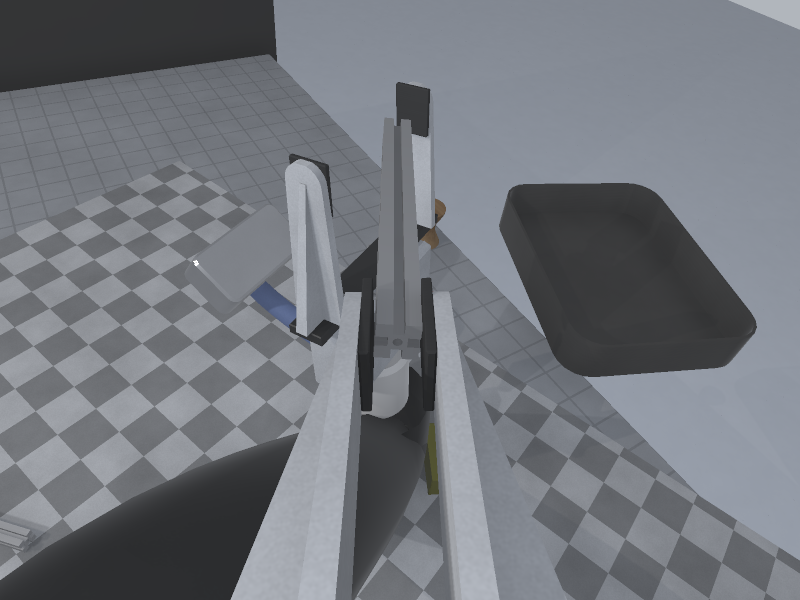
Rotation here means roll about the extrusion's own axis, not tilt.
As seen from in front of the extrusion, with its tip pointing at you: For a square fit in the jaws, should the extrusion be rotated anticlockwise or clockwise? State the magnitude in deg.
clockwise, 6°

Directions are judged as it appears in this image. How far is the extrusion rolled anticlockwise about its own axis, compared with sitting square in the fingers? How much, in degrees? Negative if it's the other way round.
-6
